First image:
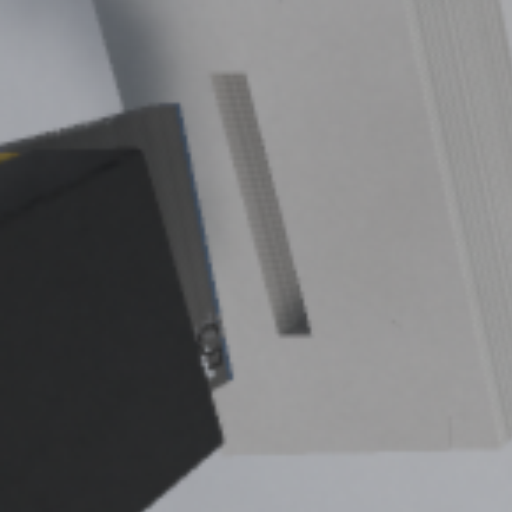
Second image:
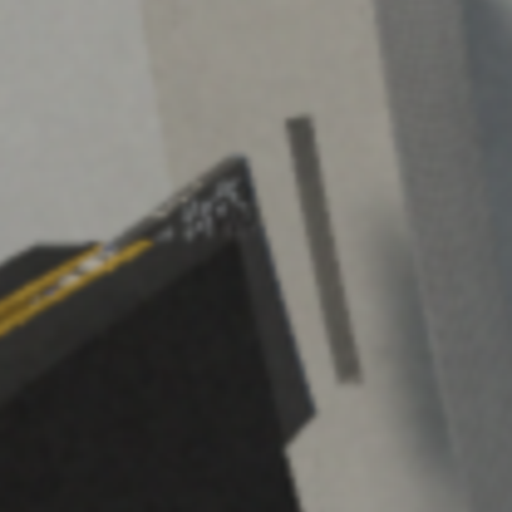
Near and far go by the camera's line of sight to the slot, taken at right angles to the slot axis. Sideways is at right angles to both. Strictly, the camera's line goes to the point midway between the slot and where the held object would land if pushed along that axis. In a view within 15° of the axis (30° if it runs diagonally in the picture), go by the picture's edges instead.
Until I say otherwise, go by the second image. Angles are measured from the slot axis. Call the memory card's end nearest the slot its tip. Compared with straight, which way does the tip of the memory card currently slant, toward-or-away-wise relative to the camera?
Toward the camera
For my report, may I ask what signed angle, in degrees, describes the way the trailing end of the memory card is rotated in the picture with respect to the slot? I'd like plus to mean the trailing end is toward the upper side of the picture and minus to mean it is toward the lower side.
-5.0°
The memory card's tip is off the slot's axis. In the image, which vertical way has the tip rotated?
Up
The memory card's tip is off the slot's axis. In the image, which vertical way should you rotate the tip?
Down
